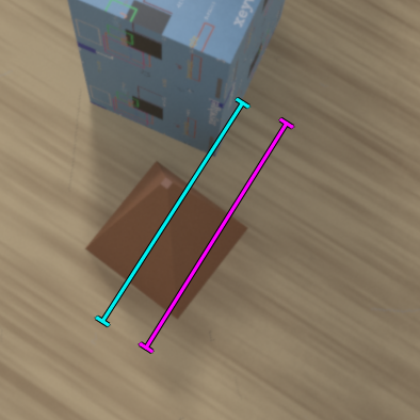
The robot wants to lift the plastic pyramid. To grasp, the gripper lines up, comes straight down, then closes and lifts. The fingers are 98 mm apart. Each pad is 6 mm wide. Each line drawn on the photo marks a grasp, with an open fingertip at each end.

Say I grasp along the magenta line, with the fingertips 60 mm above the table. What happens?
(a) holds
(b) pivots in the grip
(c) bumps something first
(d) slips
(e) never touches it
e
